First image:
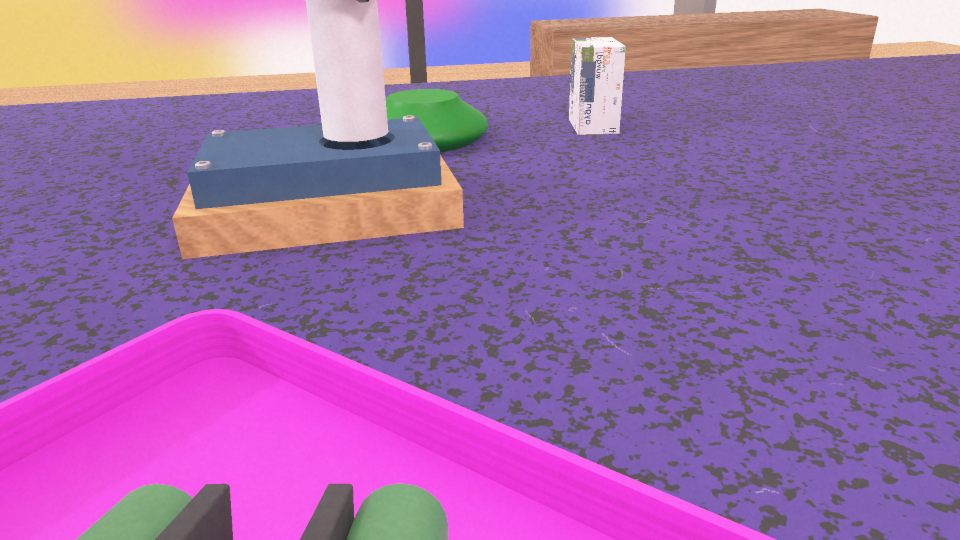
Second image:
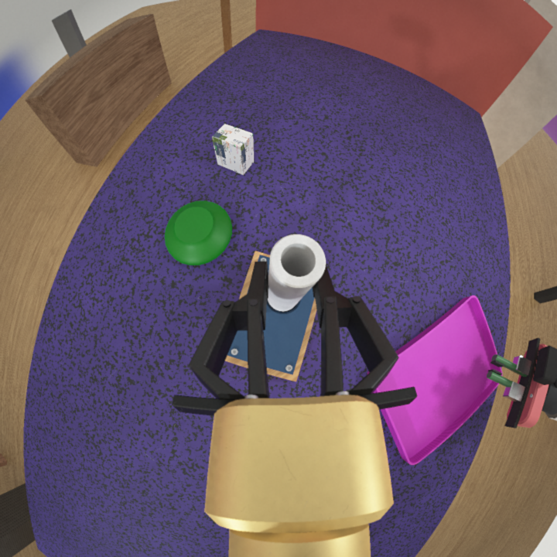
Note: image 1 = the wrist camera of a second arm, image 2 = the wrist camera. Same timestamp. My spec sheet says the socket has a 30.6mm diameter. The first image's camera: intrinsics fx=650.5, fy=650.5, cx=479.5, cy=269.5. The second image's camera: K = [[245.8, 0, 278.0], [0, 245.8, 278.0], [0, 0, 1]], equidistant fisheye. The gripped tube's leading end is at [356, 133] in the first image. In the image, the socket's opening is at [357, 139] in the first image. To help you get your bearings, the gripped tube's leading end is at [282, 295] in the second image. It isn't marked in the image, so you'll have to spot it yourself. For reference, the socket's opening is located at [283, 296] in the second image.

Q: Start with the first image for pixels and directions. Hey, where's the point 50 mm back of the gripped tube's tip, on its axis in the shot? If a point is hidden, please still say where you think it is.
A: [343, 16]
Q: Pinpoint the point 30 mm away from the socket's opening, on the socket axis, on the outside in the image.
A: [350, 71]
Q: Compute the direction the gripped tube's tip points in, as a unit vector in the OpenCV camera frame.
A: [0.02, 0.90, 0.44]
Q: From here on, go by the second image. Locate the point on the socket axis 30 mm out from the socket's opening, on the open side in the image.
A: [286, 290]
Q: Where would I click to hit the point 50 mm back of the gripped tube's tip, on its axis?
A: [287, 284]
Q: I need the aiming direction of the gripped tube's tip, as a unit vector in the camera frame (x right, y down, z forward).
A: [-0.06, 0.24, 0.97]
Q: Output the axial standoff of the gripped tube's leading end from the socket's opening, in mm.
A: 2.7 mm
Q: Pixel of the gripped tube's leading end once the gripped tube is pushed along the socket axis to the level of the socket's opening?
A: [282, 296]
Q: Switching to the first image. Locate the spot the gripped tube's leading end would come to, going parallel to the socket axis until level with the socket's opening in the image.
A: [356, 138]
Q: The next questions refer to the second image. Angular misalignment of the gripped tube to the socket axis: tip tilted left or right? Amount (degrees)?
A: 0°
